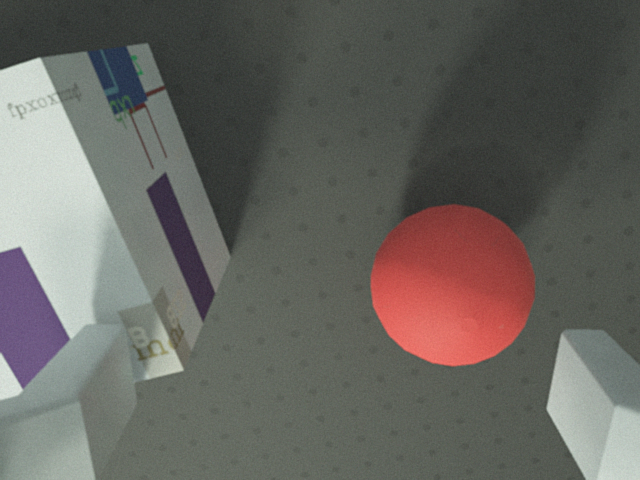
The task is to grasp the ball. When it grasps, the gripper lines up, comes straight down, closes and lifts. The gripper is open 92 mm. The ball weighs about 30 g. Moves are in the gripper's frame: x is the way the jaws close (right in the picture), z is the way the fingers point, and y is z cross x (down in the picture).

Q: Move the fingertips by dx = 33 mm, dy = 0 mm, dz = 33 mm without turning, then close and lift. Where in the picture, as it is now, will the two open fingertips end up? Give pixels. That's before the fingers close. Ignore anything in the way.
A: (292, 296) and (630, 300)

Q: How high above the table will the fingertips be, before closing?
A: 33 mm

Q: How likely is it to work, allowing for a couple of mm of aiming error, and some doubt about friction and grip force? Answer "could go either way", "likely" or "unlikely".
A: could go either way
